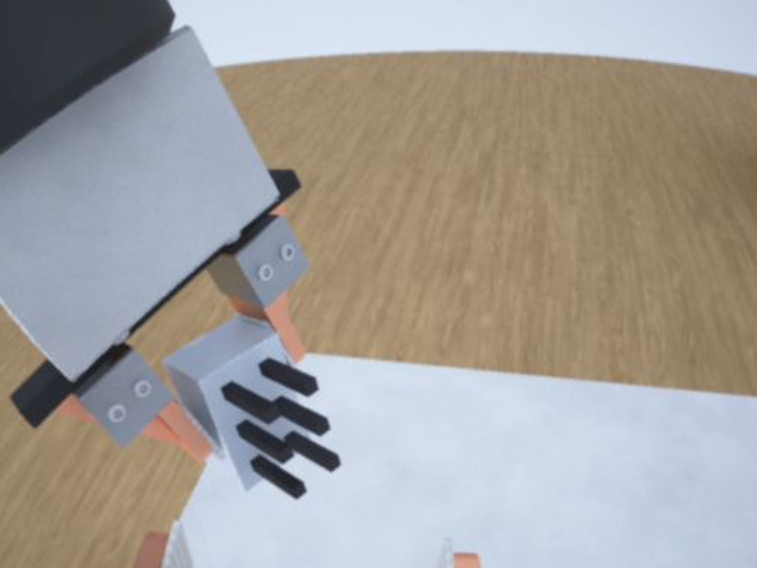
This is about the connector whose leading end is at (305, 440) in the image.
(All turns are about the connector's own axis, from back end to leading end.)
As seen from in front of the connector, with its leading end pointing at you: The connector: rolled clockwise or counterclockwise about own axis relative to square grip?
clockwise
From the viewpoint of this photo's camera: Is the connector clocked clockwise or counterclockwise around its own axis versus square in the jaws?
clockwise
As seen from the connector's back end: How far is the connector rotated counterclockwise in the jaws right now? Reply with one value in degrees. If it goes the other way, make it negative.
14
